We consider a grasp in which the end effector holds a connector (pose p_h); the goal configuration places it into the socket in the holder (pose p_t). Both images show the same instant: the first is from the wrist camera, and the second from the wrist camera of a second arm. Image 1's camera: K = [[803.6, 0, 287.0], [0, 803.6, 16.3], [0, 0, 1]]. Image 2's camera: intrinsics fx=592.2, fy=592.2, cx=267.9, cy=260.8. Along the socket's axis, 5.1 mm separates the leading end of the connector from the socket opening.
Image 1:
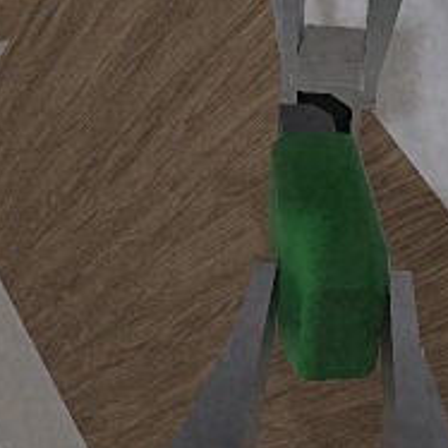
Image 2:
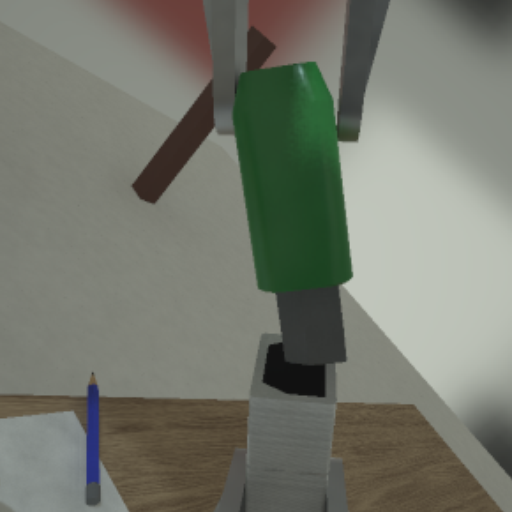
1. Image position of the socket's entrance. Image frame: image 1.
(322, 135)

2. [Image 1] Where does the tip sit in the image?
(303, 141)

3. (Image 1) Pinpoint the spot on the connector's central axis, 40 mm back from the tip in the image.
(331, 289)

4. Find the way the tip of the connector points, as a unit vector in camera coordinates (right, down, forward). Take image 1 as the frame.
[-0.09, -0.45, 0.89]

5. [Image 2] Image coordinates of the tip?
(316, 346)

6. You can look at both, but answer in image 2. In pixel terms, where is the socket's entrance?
(295, 365)

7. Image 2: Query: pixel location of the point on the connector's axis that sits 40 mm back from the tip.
(288, 127)

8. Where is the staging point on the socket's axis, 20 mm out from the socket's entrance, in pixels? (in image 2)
(303, 269)

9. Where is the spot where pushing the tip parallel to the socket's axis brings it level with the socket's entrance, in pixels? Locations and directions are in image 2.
(314, 369)

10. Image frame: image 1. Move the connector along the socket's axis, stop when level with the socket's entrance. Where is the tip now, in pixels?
(305, 130)

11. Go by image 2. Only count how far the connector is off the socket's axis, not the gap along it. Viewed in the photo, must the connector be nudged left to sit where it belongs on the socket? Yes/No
Yes

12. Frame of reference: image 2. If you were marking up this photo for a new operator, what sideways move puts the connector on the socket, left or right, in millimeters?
Left, 3.6 mm

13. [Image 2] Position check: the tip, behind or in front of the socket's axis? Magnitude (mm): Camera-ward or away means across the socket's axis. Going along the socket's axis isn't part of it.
in front, 0.8 mm

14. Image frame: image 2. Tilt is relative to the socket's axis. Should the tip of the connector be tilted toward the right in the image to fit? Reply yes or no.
no

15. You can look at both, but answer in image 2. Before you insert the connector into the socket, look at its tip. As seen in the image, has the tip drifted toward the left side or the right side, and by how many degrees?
The right side, 12 degrees

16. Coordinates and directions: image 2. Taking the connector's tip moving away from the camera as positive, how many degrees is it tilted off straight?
-9°
